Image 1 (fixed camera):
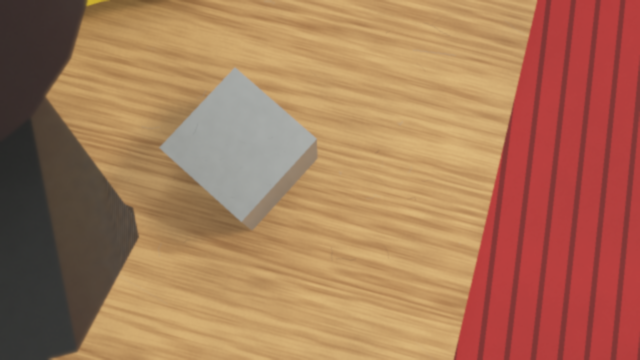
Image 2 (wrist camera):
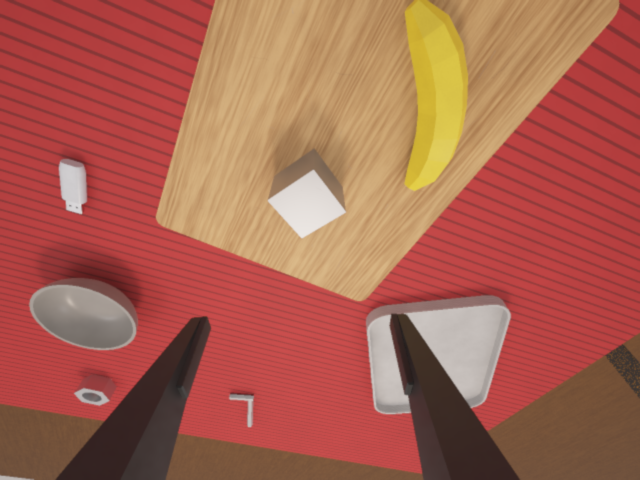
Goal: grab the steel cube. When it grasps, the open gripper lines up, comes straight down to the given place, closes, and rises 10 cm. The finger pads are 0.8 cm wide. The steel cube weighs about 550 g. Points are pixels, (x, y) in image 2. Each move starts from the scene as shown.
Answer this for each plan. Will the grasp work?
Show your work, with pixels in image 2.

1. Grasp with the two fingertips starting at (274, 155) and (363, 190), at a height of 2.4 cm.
Way in: clear.
The fingers overlap it by 1.7 cm from their tips.
They meet a corner or a slope.
That's too steep for friction to hold.
Answer: No.

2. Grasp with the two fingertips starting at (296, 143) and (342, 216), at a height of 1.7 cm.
Way in: clear.
The fingers overlap it by 2.4 cm from their tips.
Width at the pads: 4.1 cm
Once gripped, the pads press on it about 5° from head-on.
Weight: about 550 g
Center of mass: (308, 193), 1.3 cm horizontally from the middle of where it's gripped
The pads can hold that.
Answer: Yes.

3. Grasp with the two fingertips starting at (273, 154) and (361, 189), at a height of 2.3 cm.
Way in: clear.
The fingers overlap it by 1.8 cm from their tips.
They meet a corner or a slope.
That's too steep for friction to hold.
Answer: No.

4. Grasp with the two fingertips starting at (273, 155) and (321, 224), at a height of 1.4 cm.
Way in: clear.
The fingers overlap it by 2.8 cm from their tips.
Width at the pads: 4.1 cm
Once gripped, the pads press on it head-on.
Weight: about 550 g
Center of mass: (308, 193), 0.8 cm horizontally from the middle of where it's gripped
The pads can hold that.
Answer: Yes.

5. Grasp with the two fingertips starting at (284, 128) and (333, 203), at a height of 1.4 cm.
Way in: clear.
The fingers overlap it by 2.8 cm from their tips.
Width at the pads: 4.3 cm
Once gripped, the pads press on it about 10° from head-on.
Weight: about 550 g
Center of mass: (308, 193), 1.1 cm horizontally from the middle of where it's gripped
The pads can hold that.
Answer: Yes.
